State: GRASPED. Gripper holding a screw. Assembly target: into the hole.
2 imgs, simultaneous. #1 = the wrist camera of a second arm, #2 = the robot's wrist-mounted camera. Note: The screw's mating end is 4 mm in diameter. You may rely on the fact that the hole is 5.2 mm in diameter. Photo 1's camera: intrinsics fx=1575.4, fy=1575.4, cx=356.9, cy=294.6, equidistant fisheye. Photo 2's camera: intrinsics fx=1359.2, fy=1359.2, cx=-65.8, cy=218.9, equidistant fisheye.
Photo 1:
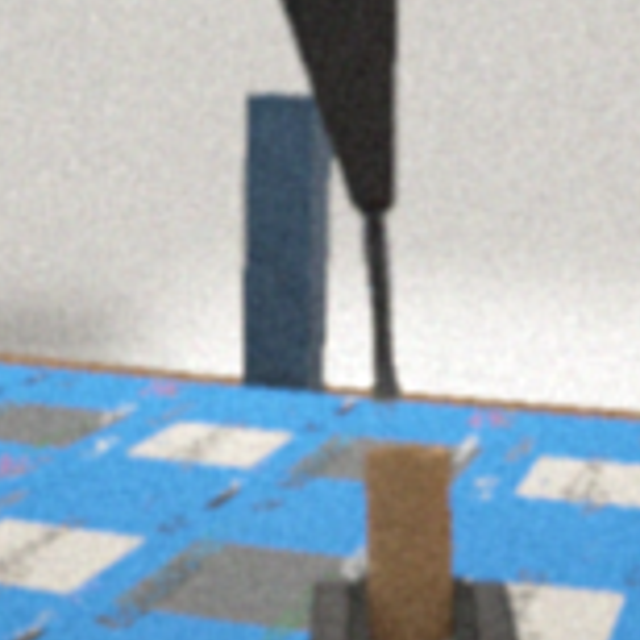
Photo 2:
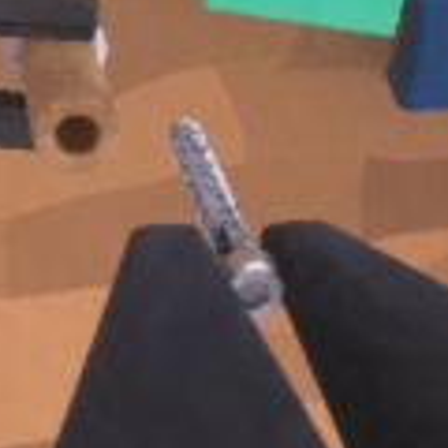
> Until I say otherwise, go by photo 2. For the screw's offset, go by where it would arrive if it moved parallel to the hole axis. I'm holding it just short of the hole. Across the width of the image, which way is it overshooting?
To the right.
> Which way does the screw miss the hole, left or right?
right
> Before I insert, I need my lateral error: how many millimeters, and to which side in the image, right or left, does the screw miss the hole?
11.5 mm, right
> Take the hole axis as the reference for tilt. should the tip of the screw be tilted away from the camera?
no
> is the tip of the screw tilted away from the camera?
yes
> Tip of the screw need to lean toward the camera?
Yes
